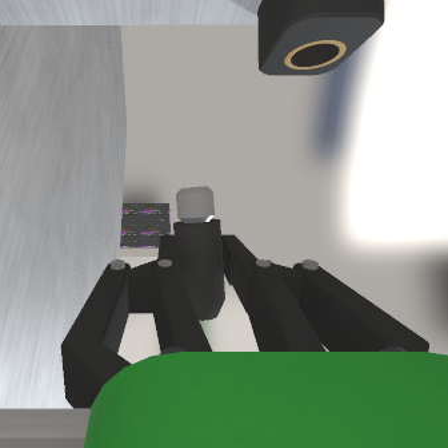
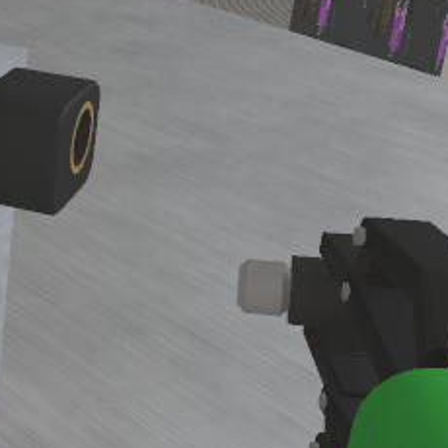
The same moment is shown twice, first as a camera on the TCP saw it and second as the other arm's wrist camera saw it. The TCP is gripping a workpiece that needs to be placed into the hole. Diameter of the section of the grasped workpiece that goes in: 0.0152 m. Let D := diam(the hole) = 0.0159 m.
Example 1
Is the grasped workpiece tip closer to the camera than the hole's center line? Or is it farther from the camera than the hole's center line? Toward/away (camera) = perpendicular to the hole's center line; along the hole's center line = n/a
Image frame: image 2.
Farther

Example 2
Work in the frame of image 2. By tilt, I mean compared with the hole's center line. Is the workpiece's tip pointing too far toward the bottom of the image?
Yes

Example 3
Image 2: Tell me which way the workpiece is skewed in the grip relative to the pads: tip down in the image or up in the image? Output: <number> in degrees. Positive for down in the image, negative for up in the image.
4.9

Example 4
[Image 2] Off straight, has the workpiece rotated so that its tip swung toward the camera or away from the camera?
Toward the camera

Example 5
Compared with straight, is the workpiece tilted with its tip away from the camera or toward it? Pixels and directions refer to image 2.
It's tilted with its tip toward the camera.
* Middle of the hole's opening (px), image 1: [314, 55]
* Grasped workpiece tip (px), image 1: [194, 187]
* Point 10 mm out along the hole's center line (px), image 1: [314, 83]
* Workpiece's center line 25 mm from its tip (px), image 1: [198, 248]
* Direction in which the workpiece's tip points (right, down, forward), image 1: [-0.09, -0.99, -0.09]
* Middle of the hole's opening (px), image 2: [82, 137]
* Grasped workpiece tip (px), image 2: [237, 285]
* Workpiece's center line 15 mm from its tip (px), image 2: [293, 290]
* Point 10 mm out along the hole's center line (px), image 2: [118, 144]
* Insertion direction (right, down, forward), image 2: [-0.92, -0.20, 0.35]
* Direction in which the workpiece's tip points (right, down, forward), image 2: [-0.96, -0.07, 0.26]
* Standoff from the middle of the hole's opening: 0.0443 m
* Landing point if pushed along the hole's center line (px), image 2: [85, 251]
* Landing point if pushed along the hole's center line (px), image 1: [193, 79]
